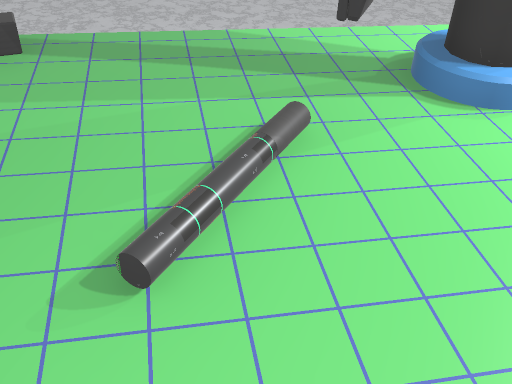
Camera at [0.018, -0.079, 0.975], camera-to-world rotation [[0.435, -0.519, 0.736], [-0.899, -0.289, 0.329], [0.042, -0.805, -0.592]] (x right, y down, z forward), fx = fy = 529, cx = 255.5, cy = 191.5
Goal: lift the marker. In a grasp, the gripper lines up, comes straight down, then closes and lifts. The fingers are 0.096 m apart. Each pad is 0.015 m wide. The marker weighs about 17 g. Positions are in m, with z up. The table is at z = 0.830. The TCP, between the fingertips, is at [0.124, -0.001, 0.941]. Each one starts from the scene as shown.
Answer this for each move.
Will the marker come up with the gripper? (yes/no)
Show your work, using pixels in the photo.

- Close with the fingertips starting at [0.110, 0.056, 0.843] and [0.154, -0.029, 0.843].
Open fingertips: [13, 246] and [279, 250]
Their height above the table: 0.013 m
Way in: clear.
The fingers overlap it by 0.003 m from their tips.
They meet a corner or a slope.
That's too steep for friction to hold.
Answer: no

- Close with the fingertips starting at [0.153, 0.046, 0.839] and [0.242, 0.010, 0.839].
Open fingertips: [114, 199] and [278, 129]
Their height above the table: 0.009 m
Way in: a finger hits the marker at [281, 117].
Answer: no
